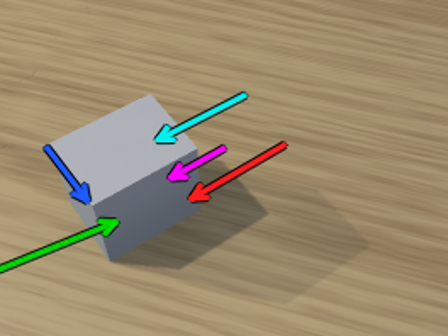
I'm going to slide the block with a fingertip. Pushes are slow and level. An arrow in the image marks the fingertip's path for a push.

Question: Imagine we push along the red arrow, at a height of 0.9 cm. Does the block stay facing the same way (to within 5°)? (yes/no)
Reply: no
